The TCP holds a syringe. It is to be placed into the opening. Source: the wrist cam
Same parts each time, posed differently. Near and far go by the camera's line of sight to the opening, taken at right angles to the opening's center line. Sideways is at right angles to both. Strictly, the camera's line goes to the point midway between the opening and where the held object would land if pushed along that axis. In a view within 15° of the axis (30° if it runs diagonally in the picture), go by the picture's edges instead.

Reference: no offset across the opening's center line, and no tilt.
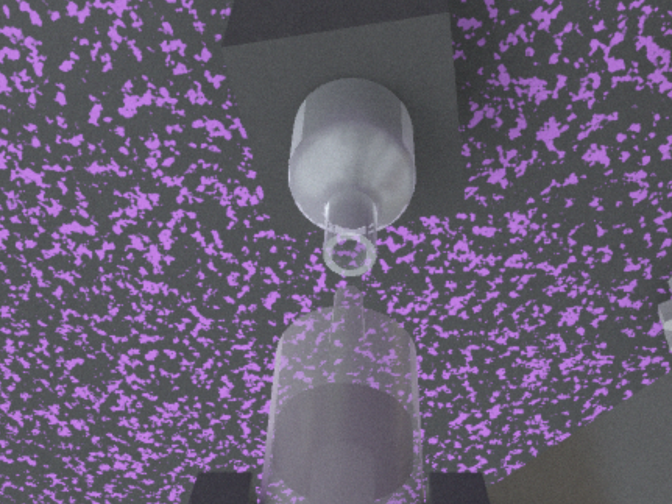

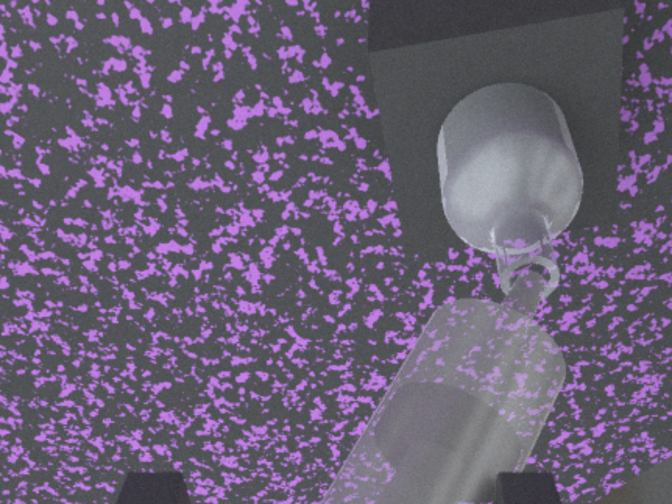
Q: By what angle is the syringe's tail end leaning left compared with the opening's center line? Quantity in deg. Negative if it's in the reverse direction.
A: +28.8
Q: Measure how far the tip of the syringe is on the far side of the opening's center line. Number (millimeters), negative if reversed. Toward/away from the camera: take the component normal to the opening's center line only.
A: -1.1
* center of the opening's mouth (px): (529, 279)
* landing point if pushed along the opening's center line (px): (531, 274)

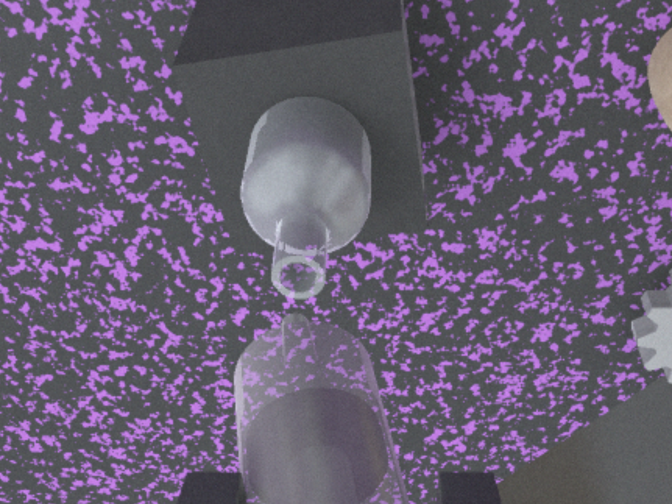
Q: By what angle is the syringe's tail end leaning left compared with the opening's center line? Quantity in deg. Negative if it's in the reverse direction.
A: -8.3
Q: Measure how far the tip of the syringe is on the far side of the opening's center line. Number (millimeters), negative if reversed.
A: +4.4
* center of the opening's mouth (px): (298, 277)
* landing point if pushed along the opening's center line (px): (297, 297)

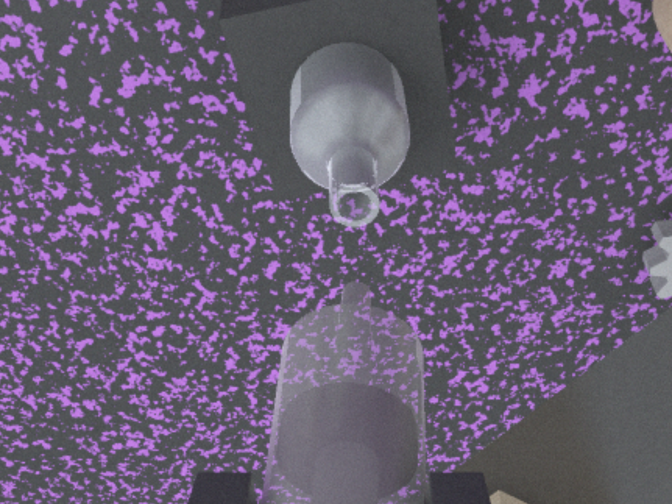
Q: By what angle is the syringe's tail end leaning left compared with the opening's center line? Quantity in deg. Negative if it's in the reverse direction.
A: +4.4
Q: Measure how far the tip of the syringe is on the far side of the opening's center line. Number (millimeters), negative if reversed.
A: -1.1
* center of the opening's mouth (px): (354, 206)
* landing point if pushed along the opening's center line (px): (350, 201)

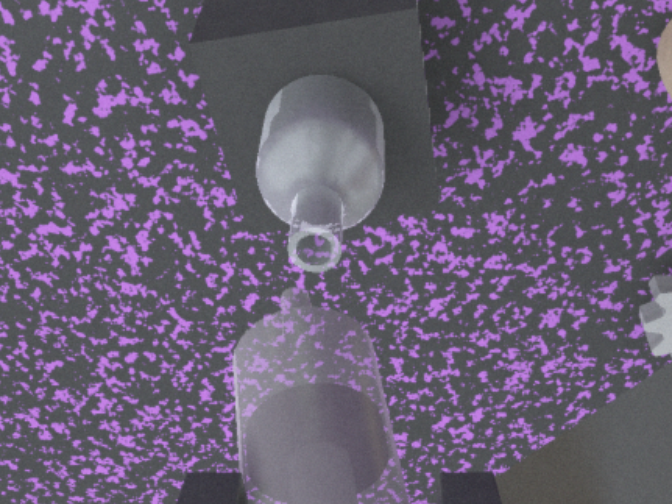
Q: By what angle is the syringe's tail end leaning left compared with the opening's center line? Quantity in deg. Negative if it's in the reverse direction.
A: -8.9
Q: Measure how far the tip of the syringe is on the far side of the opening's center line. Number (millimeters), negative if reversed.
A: +1.7
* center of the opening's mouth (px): (314, 250)
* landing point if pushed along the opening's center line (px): (299, 256)

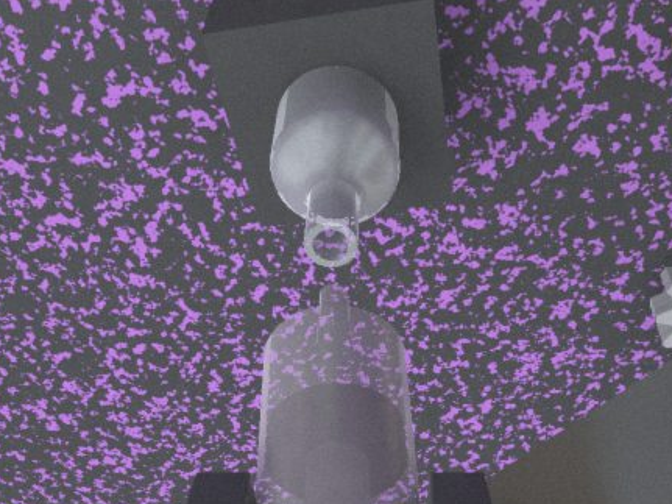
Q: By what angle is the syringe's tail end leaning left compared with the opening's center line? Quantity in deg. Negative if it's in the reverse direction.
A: -2.5
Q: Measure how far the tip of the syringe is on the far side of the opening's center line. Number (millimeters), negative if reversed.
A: +2.4
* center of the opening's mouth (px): (330, 245)
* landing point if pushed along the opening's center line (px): (335, 256)

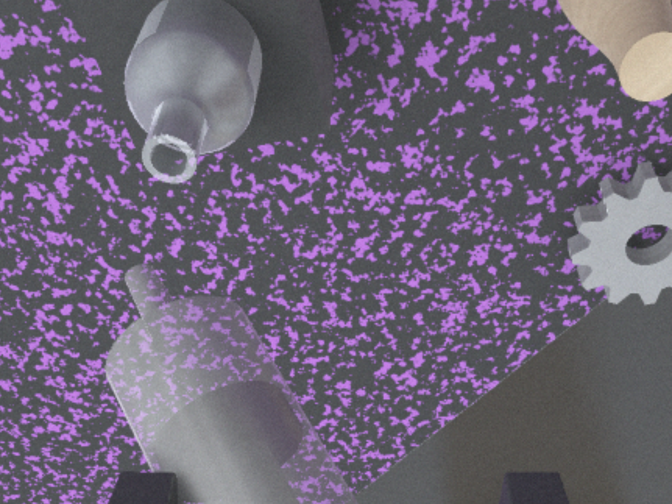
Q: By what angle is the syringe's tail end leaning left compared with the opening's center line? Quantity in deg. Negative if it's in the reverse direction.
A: -32.4
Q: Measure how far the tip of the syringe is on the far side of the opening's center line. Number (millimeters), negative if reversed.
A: +2.0
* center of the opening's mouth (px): (169, 159)
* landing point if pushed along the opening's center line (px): (171, 170)

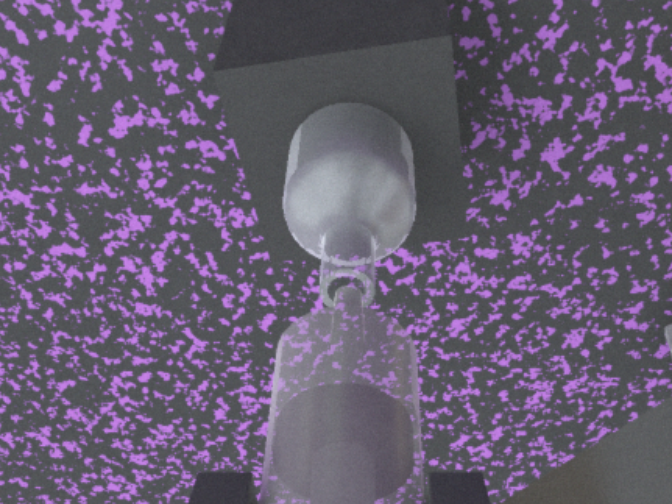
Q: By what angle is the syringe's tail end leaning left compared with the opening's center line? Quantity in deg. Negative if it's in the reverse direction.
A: 0.0
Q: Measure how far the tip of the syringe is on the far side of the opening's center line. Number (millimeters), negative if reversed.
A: -0.1
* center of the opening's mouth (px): (346, 291)
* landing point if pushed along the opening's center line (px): (349, 291)
